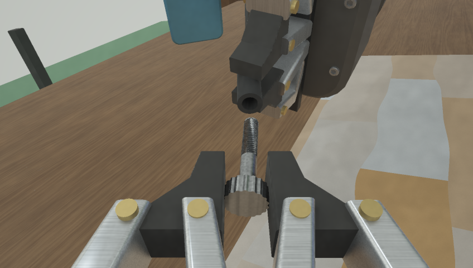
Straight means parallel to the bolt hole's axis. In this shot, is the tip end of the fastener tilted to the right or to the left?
It's tilted to the right.

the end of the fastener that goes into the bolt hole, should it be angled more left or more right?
left

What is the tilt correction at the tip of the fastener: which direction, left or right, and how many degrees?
Left, 5°
